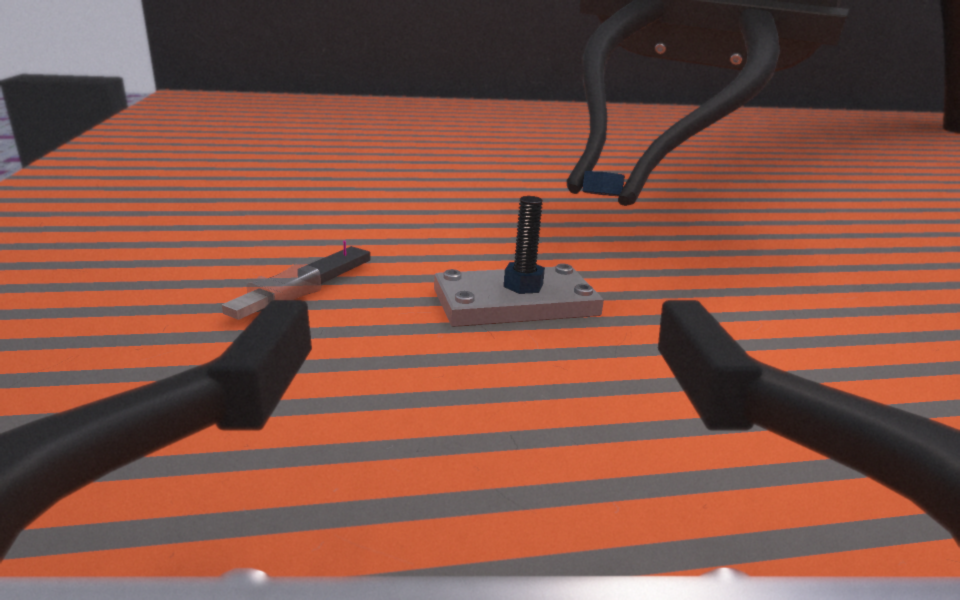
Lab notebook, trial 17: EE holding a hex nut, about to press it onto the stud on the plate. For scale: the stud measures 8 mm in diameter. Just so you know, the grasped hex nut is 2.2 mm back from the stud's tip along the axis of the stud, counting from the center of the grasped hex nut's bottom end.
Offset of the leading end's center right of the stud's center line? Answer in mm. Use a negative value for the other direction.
+23.1

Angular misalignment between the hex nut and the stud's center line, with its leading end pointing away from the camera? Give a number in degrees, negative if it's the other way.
-18

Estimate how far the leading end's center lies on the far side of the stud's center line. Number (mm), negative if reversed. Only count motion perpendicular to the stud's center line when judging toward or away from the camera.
+5.6

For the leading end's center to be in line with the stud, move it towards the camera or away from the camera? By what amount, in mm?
5.6 mm towards
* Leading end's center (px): (602, 194)
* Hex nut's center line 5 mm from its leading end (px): (604, 179)
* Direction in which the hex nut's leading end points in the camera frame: [-0.11, 0.98, 0.16]
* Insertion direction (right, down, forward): [-0.06, 0.89, 0.45]
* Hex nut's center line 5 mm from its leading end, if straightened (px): (604, 179)
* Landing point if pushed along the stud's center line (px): (601, 200)
